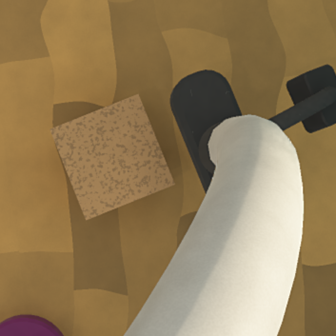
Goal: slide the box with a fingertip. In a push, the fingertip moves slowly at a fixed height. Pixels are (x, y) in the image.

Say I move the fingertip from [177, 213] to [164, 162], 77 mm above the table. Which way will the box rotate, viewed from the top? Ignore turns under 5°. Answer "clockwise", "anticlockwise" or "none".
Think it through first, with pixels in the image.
In the image, it goes mostly up.
The center of mass is at [111, 158].
The push's line passes right of the center of mass.
Pushing up, right of the center of mass, turns it counterclockwise.
Answer: anticlockwise
